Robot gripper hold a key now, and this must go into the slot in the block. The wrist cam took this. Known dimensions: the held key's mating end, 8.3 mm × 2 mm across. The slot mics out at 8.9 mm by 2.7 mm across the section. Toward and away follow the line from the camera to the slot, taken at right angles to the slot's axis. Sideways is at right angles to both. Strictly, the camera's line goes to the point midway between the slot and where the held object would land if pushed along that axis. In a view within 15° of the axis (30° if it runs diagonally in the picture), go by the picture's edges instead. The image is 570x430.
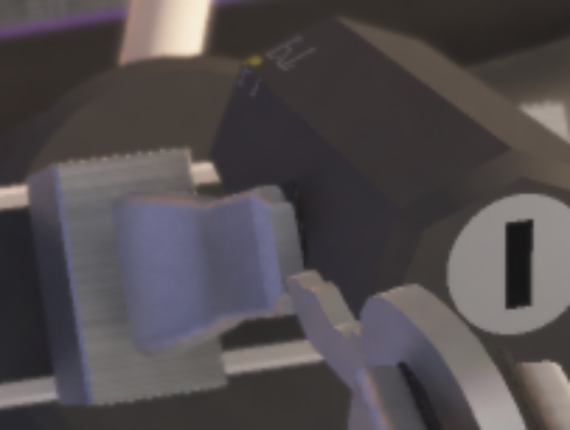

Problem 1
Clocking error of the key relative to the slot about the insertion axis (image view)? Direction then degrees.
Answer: CCW 10 deg
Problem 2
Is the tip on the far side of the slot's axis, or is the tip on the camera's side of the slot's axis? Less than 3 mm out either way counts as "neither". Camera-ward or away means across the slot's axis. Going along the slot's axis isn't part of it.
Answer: camera's side
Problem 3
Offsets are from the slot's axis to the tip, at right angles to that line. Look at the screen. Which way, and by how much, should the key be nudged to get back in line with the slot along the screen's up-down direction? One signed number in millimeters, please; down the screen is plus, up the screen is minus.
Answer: -16 mm
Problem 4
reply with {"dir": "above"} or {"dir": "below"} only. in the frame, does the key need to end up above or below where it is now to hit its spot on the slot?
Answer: {"dir": "above"}
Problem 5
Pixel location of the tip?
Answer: [298, 286]
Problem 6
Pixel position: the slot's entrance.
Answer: [518, 264]
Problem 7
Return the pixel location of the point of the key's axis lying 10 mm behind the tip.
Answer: [343, 333]
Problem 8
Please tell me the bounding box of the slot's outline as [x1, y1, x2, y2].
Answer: [504, 218, 532, 309]
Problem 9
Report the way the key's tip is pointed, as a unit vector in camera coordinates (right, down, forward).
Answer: [-0.19, -0.24, 0.95]
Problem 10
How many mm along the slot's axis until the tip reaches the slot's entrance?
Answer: 2 mm
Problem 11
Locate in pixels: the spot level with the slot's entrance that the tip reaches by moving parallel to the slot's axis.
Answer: [292, 279]
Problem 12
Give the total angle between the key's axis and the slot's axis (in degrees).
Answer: 2
